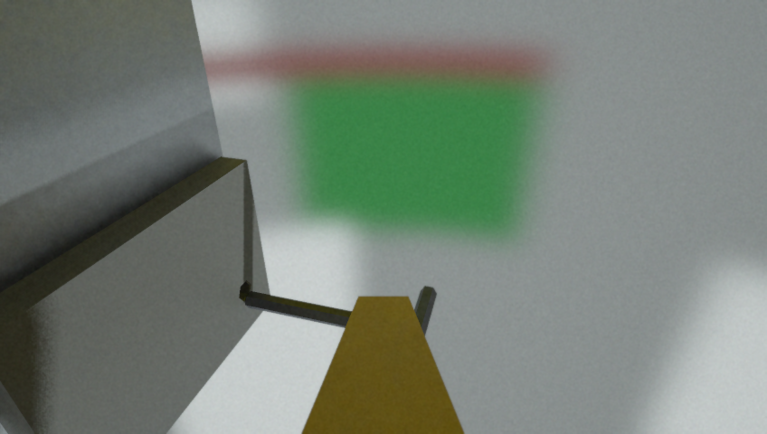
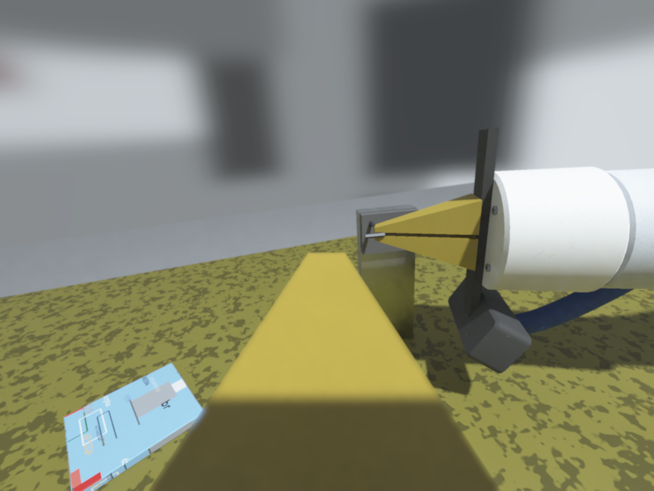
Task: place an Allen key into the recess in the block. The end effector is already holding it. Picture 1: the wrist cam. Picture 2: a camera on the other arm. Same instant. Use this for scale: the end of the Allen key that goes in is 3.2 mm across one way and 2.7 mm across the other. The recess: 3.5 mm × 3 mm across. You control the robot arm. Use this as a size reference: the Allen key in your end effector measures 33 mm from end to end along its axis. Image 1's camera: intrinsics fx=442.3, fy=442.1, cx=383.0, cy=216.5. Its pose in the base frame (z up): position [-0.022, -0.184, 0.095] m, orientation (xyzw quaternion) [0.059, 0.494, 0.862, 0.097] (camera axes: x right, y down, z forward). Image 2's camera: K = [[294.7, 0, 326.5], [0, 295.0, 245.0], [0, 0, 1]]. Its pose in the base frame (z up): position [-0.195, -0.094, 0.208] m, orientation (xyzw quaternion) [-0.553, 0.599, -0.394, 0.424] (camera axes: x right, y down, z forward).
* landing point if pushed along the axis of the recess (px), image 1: (248, 299)
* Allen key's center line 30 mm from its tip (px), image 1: (407, 331)

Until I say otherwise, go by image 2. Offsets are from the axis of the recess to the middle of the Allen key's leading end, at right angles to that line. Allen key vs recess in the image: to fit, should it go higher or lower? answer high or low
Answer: low

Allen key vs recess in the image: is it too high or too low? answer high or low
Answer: high
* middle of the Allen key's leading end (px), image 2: (371, 222)

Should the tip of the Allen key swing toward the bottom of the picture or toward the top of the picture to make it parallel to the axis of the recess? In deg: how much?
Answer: 0.0°

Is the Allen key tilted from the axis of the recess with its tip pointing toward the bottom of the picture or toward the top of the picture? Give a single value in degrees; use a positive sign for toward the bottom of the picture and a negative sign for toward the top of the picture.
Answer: 0.0
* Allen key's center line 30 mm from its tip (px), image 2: (381, 234)
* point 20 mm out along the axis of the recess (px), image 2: (378, 232)
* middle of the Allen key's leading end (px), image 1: (249, 299)
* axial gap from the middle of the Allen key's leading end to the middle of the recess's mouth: 0.2 mm
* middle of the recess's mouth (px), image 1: (245, 290)
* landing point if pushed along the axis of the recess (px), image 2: (371, 222)
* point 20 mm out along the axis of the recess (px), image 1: (348, 313)
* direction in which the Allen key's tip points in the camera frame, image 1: [-0.96, -0.14, 0.24]
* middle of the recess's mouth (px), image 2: (371, 225)

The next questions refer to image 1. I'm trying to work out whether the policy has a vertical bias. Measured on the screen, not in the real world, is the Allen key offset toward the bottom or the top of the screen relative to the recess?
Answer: Bottom

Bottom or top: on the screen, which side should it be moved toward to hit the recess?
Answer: top
